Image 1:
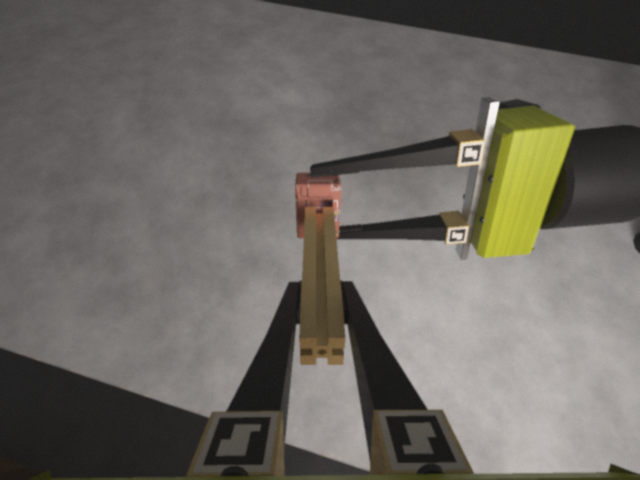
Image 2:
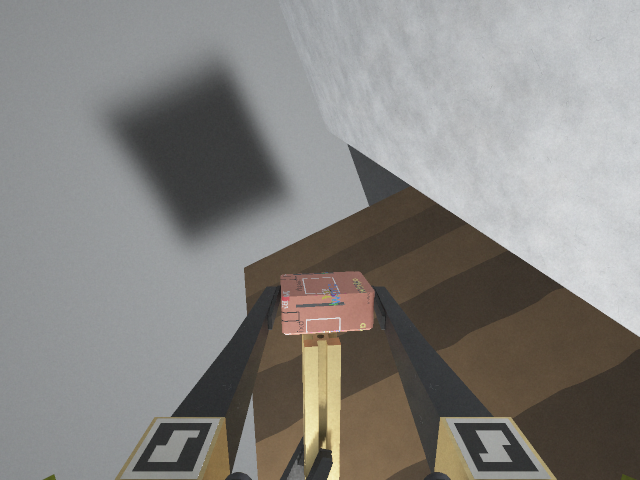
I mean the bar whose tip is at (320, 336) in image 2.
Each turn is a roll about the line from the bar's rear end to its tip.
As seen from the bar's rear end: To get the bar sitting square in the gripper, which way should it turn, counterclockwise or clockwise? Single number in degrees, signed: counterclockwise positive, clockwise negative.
0

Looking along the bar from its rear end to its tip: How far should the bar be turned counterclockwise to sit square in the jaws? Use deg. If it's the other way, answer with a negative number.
0

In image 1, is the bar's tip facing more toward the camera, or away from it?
Away
